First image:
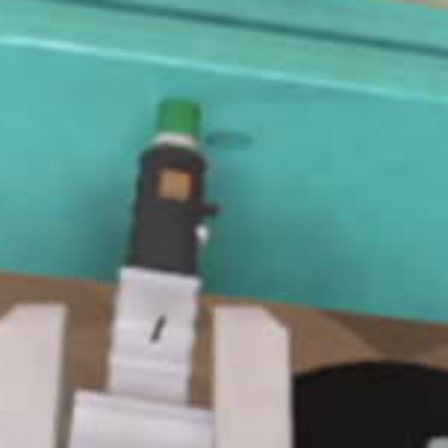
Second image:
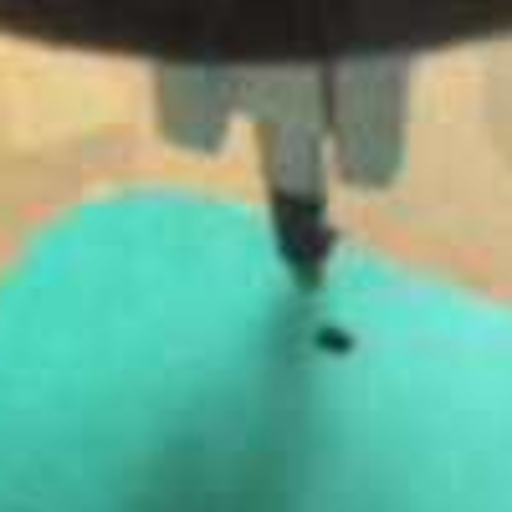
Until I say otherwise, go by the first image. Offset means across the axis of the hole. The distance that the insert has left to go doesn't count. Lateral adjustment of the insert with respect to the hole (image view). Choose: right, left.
Right

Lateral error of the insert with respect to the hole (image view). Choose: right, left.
Left

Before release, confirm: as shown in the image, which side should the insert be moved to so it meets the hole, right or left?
Right

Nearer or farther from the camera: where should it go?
farther

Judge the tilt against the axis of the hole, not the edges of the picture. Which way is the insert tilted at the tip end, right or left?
Right
